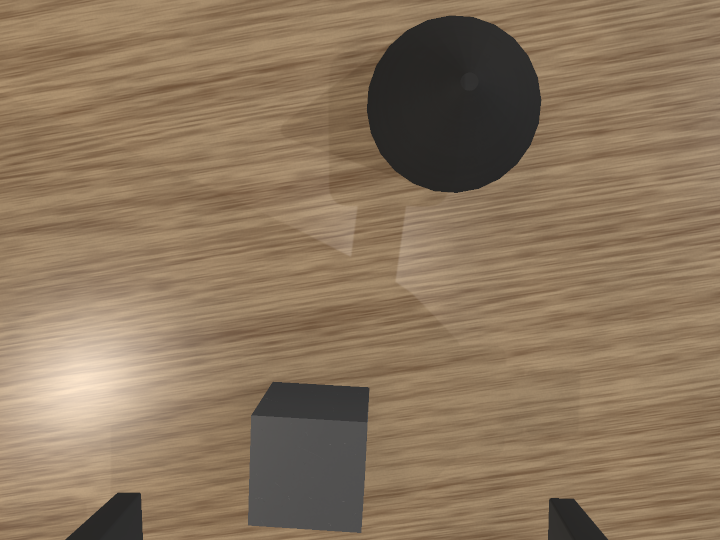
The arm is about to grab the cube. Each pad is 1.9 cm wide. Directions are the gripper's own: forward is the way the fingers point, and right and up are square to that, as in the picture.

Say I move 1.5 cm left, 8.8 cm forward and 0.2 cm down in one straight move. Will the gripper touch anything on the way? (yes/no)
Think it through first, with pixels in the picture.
Path of the gripper's tip: (342, 531) to (319, 415)
Height above the table: 10.1 cm to 1.3 cm
Nothing is in the way.
Answer: no

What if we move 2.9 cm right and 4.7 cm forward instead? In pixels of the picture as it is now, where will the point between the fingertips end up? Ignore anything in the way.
(439, 454)

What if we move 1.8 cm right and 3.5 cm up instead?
(417, 396)

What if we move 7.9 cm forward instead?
(356, 420)

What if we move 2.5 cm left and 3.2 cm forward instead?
(269, 473)
